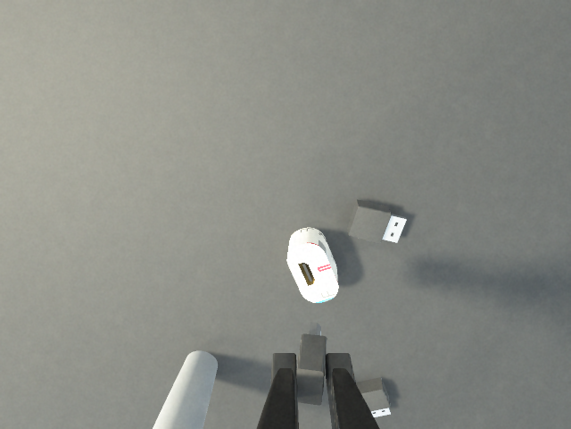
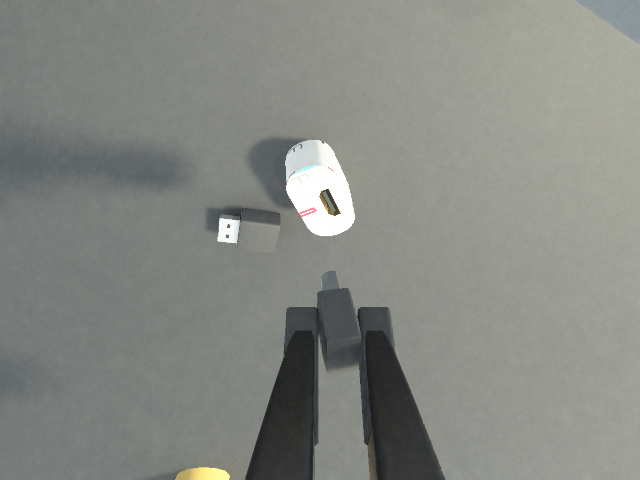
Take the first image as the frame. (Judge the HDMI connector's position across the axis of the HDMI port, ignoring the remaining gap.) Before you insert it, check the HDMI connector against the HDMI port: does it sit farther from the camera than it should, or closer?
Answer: Farther
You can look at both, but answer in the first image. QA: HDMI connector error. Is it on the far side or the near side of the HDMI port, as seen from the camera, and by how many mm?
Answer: Far side, 1.7 mm
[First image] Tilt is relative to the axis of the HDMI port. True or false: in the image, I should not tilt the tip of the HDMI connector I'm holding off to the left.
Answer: False
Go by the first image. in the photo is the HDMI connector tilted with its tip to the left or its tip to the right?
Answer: right
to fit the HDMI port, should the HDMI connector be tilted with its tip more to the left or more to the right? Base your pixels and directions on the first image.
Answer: left
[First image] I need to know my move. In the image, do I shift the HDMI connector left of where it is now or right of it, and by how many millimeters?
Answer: Left of it, 4.5 mm
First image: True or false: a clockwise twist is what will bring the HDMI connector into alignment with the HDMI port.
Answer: False
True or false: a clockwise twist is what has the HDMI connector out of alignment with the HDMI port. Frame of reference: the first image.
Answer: True
